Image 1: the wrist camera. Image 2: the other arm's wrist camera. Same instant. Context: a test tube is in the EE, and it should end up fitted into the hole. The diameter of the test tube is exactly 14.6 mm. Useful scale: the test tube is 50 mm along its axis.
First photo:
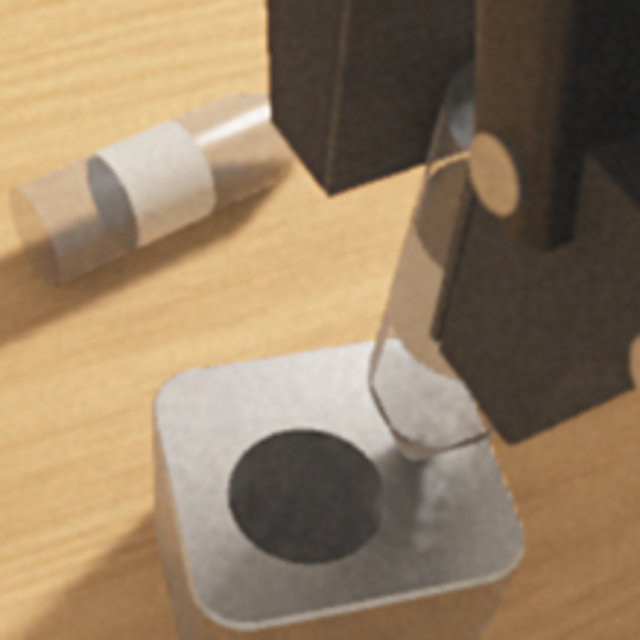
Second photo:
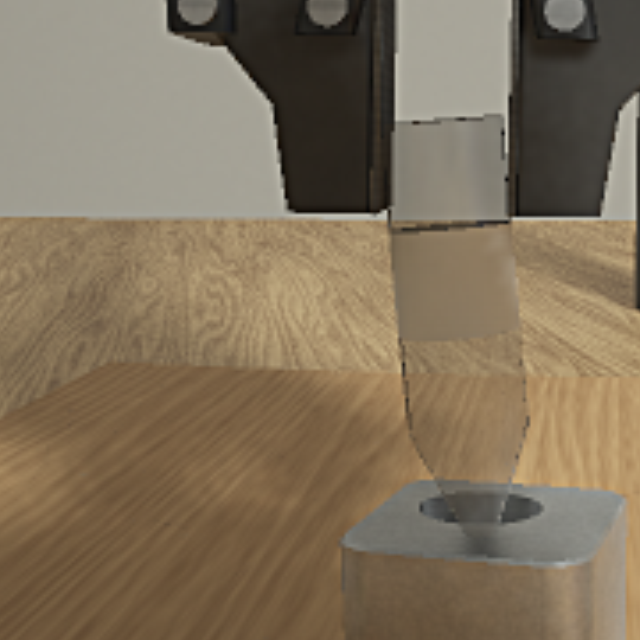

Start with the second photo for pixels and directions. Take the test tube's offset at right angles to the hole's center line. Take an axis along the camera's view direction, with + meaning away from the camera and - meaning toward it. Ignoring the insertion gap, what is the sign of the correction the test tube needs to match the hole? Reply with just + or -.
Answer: +
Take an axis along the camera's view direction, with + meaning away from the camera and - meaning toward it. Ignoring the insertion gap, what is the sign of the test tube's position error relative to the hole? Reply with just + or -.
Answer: -
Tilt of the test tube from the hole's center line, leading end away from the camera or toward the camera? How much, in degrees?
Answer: toward, 1°
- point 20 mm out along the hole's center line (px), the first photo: (326,378)
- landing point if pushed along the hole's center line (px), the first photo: (414,446)
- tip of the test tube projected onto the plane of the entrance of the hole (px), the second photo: (480,536)
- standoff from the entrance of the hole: 0 mm
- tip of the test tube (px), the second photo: (480,533)
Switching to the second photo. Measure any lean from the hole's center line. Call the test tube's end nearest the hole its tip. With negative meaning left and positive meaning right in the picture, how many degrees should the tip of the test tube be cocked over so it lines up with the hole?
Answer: -5°
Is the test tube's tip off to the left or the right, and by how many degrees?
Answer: The right, 5°
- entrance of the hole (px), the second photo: (480,507)
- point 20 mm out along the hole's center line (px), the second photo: (479,357)
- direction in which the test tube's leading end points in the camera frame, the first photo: [-0.05, 0.56, 0.82]
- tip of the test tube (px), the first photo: (415,444)
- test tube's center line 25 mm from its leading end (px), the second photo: (459,331)
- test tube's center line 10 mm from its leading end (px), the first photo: (434,397)
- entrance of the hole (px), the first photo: (306,494)
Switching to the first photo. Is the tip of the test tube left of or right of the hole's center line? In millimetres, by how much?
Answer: right, 10 mm
